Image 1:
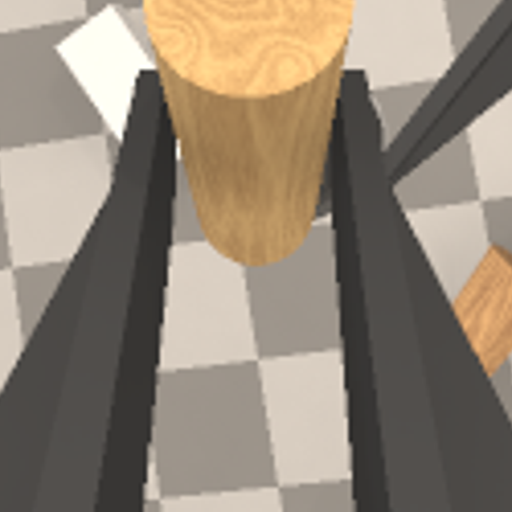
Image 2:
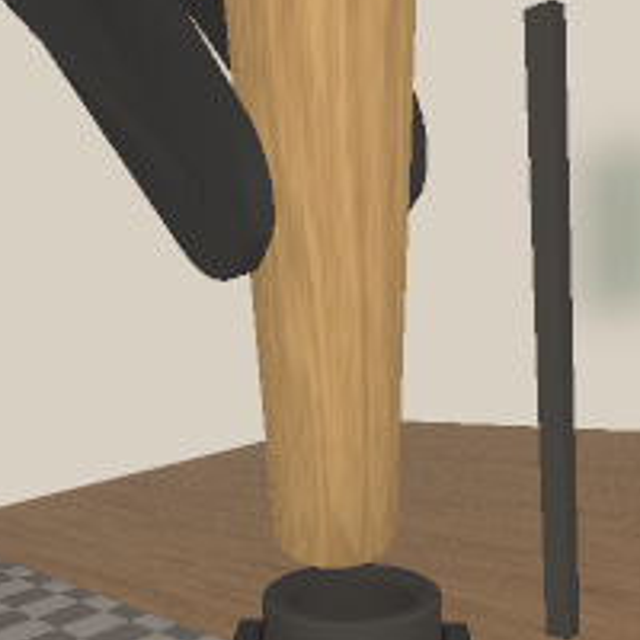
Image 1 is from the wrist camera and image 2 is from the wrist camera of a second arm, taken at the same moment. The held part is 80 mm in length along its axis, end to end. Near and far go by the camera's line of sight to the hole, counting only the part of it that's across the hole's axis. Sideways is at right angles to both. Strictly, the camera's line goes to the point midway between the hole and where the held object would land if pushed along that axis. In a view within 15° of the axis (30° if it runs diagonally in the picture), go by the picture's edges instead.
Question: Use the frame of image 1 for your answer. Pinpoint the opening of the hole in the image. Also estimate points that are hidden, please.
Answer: (289, 145)

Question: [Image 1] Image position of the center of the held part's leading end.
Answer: (256, 205)

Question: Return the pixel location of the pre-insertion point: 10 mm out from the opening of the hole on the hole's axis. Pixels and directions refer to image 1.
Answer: (273, 149)

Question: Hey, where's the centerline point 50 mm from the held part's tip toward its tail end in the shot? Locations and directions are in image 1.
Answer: (252, 104)

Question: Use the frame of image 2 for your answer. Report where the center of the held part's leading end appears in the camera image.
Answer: (335, 526)

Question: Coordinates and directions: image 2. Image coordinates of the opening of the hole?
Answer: (351, 590)

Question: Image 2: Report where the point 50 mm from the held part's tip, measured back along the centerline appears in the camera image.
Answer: (325, 184)

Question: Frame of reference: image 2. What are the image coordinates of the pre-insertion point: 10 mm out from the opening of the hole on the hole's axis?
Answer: (351, 522)

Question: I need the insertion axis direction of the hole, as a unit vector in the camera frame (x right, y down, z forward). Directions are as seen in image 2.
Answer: [0.01, 0.96, 0.28]

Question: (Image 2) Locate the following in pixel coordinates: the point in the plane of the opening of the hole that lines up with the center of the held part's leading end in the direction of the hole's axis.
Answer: (336, 569)

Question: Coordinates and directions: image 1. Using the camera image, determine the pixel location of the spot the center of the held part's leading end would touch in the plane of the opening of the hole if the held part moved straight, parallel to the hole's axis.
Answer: (267, 200)

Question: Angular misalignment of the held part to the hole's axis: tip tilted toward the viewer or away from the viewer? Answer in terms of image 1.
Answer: Away

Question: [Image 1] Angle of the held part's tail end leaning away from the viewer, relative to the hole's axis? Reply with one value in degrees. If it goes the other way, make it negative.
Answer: -21

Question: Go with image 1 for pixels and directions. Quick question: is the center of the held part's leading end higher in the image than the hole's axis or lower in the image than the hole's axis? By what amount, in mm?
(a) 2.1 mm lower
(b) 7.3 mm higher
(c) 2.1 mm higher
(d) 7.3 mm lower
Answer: d

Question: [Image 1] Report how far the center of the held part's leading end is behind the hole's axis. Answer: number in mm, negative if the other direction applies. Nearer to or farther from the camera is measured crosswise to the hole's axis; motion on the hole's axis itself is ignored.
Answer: 6.4

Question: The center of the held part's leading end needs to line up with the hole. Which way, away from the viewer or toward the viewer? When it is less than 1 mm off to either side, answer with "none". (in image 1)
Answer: Toward

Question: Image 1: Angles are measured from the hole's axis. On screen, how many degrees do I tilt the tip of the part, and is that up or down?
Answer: 14°, up

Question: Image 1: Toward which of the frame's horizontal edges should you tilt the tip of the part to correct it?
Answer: Toward the top edge

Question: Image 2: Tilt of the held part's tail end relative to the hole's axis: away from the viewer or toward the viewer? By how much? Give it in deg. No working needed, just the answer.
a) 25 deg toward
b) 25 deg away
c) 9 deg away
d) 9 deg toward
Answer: a

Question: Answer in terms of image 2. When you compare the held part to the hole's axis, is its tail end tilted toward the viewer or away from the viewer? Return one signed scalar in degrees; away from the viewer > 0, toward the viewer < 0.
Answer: -25
